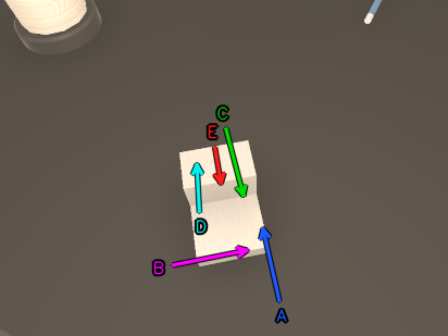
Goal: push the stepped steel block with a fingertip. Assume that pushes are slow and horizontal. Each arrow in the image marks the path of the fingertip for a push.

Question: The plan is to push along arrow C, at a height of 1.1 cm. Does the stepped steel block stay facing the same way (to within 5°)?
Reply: No.
